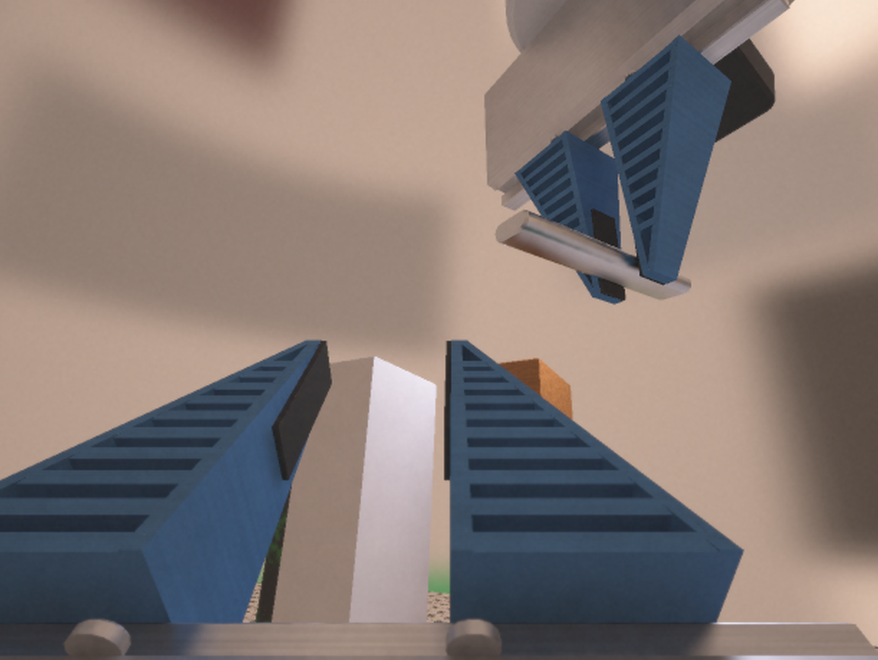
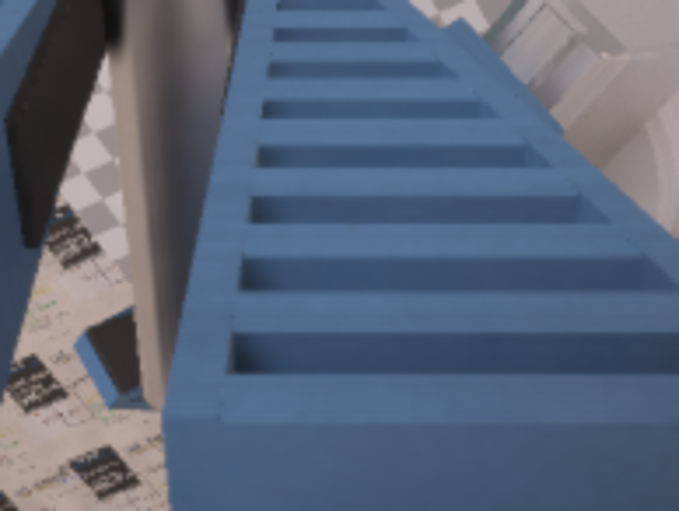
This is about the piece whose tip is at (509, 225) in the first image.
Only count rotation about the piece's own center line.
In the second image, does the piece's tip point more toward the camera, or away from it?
Away

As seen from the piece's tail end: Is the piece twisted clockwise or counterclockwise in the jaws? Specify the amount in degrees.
4° counterclockwise
